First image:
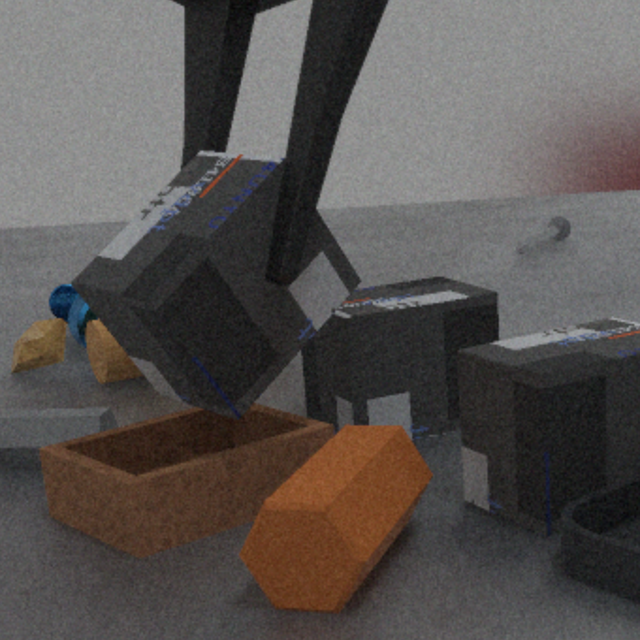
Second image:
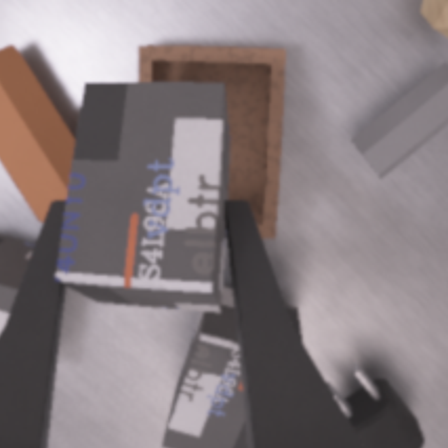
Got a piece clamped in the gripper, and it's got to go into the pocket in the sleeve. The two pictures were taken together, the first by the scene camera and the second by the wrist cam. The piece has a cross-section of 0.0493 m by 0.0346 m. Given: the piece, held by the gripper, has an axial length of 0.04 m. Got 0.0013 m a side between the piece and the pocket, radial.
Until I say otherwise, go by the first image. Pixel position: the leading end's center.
[260, 340]

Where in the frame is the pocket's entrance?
[186, 436]

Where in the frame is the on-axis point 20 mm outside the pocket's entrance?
[177, 361]

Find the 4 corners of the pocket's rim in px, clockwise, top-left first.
[62, 447], [229, 403], [309, 426], [136, 476]

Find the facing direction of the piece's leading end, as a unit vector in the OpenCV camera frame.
[0.45, 0.63, 0.64]

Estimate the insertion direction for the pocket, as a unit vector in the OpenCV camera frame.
[0.06, 0.93, 0.35]

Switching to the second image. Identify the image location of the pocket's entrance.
[208, 144]

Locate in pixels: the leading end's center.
[166, 223]

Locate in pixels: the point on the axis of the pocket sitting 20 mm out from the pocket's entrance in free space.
[203, 157]

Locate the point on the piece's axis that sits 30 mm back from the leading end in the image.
[149, 191]

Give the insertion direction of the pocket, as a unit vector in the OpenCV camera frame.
[0.16, -0.18, 0.97]

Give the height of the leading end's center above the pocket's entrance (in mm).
23.0 mm

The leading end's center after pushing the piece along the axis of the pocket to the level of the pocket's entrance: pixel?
[176, 201]

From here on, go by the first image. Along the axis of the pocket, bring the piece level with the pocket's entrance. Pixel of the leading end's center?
[269, 426]

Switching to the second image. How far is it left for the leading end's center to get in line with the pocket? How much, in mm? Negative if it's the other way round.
-10.2

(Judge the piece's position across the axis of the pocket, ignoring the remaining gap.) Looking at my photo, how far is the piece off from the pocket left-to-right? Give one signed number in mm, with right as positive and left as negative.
-10.2 mm

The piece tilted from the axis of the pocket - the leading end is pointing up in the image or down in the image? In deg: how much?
Down, 33 deg

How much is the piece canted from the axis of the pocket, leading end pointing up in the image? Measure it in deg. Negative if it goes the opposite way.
-33

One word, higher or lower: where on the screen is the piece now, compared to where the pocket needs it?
lower

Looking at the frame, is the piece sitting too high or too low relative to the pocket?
Too low

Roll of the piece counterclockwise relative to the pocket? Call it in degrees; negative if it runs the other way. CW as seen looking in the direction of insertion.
+1

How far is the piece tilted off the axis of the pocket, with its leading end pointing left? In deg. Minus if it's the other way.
-1

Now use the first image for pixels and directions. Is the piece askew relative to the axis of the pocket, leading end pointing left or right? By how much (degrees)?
Right, 26 deg

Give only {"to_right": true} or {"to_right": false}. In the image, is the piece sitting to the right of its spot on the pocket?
{"to_right": true}
